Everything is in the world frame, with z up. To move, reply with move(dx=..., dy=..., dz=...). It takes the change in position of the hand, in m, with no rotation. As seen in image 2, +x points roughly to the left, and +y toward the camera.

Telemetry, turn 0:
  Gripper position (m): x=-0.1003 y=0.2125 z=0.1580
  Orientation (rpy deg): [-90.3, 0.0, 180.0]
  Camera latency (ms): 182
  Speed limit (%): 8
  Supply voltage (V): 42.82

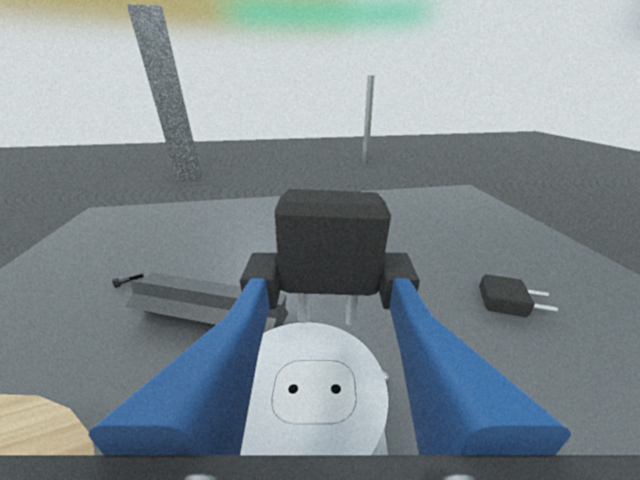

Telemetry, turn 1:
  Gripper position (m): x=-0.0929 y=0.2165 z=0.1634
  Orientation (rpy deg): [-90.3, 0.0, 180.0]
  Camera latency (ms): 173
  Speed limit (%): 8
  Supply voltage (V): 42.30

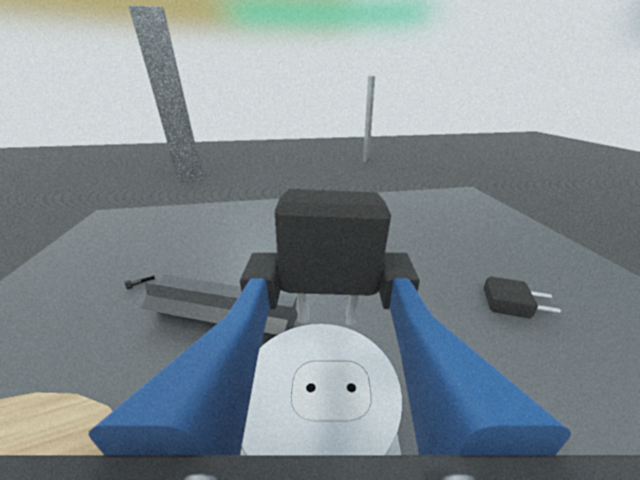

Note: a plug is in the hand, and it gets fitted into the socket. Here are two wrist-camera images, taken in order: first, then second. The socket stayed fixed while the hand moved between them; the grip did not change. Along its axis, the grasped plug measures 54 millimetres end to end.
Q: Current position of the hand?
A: x=-0.0929 y=0.2165 z=0.1634
